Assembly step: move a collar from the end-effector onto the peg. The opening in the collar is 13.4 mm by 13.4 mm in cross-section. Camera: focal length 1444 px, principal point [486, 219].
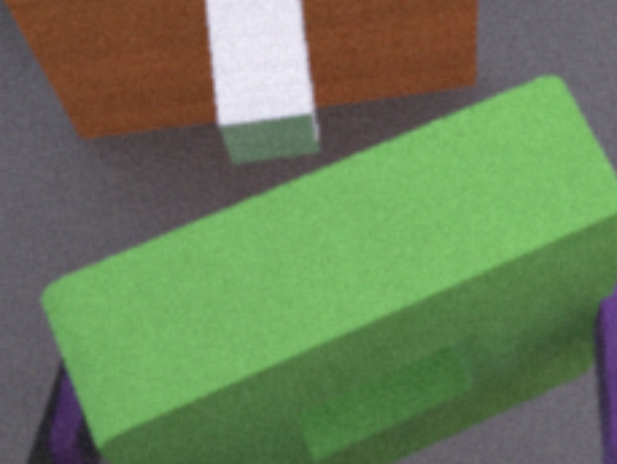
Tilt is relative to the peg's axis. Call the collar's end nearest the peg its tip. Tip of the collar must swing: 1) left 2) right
2
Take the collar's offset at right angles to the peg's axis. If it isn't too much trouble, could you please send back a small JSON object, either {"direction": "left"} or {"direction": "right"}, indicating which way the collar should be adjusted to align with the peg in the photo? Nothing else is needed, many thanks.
{"direction": "left"}
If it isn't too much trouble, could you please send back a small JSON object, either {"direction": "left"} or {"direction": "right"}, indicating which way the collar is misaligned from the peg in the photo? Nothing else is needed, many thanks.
{"direction": "right"}
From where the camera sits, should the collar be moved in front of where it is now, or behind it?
in front
